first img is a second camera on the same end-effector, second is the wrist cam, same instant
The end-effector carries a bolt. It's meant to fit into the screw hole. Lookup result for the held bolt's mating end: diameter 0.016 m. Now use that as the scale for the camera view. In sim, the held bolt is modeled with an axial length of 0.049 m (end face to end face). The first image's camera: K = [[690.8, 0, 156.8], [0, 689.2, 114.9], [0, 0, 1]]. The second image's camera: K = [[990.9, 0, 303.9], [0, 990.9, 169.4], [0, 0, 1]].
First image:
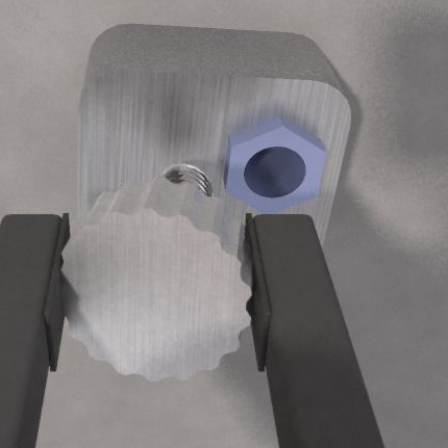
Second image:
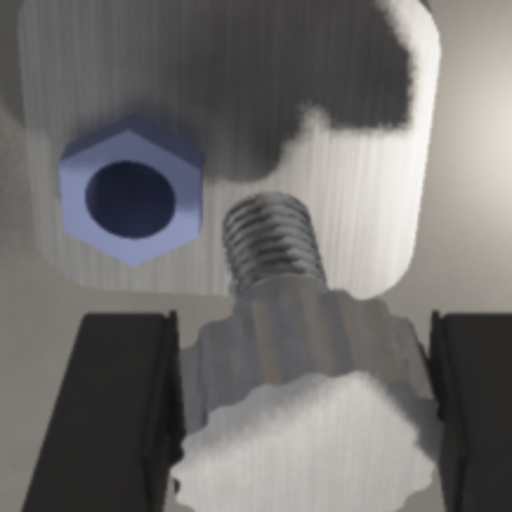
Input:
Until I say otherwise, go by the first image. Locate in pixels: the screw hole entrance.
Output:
[274, 172]
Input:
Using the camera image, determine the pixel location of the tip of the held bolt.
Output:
[183, 190]
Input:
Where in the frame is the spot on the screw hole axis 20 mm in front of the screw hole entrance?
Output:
[287, 219]
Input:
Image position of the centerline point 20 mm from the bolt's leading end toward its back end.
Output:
[172, 227]
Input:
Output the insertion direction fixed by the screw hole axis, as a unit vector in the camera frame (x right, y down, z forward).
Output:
[0.00, -0.49, 0.87]
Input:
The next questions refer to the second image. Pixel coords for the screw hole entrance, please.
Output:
[130, 200]
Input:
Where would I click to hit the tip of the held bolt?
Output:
[265, 224]
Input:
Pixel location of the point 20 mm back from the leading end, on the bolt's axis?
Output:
[282, 308]
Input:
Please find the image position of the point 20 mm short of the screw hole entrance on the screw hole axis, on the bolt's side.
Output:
[111, 264]
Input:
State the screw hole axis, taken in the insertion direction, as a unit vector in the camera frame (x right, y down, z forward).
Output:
[0.00, -0.49, 0.87]
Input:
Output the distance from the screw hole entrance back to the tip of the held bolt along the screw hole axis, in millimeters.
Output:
7.9 mm
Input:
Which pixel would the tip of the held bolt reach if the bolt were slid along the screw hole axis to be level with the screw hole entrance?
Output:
[267, 200]
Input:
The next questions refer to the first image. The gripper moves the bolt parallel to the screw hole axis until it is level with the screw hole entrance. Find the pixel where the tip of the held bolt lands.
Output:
[182, 173]
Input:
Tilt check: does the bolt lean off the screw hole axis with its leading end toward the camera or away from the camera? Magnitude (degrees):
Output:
Away, 12°
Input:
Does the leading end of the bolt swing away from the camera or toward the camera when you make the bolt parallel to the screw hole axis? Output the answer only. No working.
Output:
Toward
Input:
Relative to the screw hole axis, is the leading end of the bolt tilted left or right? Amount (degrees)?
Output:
Right, 7°
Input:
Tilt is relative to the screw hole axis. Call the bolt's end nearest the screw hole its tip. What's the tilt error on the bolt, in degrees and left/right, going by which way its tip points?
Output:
7° right
